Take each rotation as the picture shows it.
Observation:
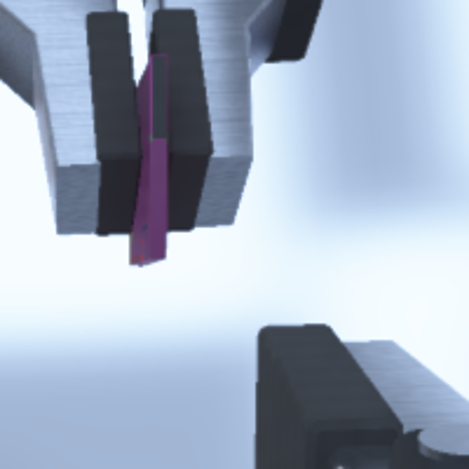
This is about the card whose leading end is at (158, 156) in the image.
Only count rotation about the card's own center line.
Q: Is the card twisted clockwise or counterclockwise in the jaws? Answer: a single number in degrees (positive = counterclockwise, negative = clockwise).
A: -4
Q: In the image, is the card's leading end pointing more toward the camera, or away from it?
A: toward
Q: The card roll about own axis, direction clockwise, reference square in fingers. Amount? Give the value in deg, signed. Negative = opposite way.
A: +4
